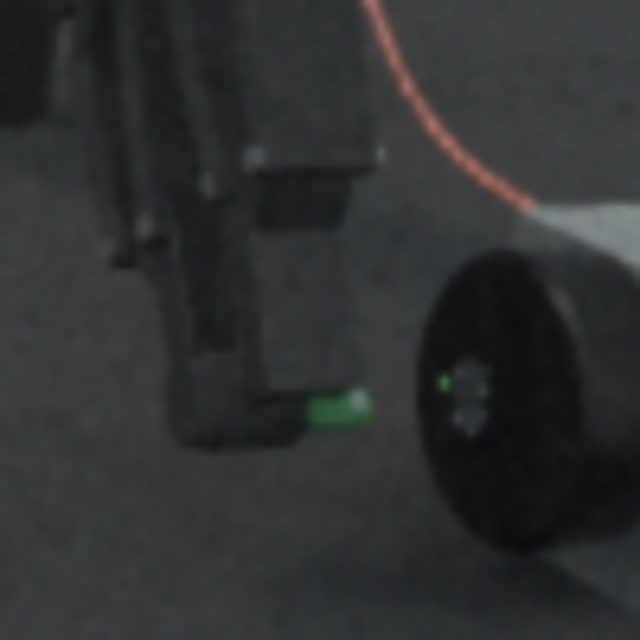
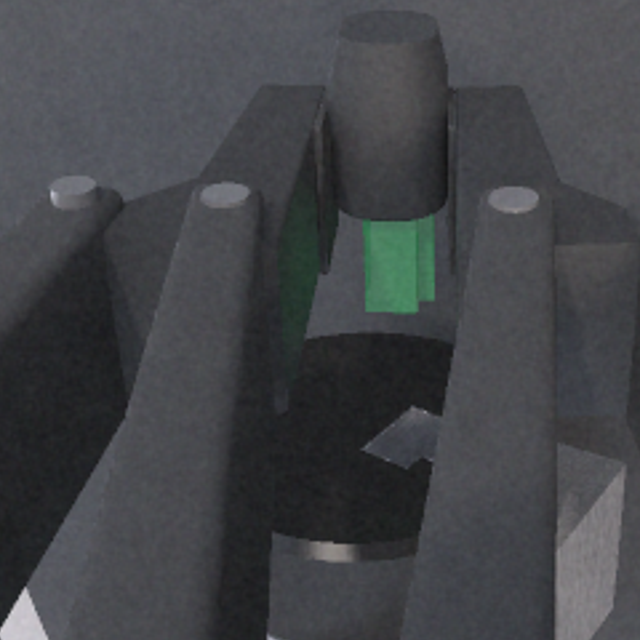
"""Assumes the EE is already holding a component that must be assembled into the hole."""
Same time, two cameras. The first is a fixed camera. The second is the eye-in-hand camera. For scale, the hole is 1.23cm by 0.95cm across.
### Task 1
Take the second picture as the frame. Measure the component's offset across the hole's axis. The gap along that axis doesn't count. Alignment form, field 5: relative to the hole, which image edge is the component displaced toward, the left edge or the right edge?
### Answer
Left edge

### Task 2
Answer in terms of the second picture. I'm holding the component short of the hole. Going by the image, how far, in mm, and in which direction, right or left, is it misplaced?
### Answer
1.3 mm, left

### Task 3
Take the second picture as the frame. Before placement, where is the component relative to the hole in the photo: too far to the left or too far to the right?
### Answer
It's too far to the left.

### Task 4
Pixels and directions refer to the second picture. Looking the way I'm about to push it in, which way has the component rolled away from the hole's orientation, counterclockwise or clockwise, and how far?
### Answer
Counterclockwise, 33.0°.

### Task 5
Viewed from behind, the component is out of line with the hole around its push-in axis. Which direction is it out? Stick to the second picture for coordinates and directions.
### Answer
Counterclockwise

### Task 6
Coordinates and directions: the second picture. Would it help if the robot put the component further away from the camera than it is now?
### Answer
Yes

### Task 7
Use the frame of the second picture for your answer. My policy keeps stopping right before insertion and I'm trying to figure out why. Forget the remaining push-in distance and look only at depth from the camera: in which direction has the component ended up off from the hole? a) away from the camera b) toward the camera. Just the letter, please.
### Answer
b
